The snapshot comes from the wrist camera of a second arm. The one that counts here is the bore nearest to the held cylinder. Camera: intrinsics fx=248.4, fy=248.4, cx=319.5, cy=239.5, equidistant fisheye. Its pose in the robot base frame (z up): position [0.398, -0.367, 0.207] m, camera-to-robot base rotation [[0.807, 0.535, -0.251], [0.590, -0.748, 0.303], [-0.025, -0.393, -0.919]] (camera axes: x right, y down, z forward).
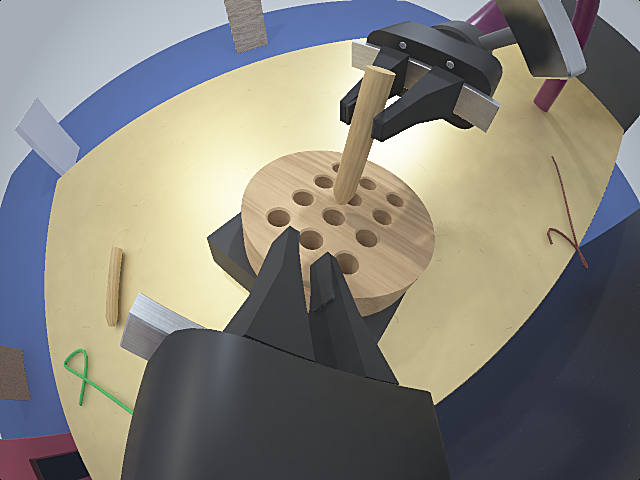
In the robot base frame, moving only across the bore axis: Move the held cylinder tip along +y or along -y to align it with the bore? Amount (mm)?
5 mm -y
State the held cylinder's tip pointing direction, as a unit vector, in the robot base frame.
[0.00, -0.32, -0.95]
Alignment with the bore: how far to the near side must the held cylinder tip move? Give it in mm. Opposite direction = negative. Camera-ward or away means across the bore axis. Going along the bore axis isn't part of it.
5
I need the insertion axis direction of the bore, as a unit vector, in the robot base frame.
[0.00, -0.32, -0.95]
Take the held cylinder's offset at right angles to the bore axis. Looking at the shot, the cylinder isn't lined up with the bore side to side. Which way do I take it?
Left
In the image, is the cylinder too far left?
No
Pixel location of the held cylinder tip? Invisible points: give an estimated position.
[341, 201]
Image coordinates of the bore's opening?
[334, 216]
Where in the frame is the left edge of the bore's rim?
[323, 212]
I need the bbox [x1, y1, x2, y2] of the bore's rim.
[323, 208, 345, 224]
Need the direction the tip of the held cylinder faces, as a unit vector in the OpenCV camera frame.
[-0.17, 0.61, 0.77]
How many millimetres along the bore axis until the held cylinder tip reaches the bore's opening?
10 mm
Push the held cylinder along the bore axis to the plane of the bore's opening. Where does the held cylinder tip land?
[337, 211]
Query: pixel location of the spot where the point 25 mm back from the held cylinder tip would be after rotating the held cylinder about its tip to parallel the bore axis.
[350, 171]
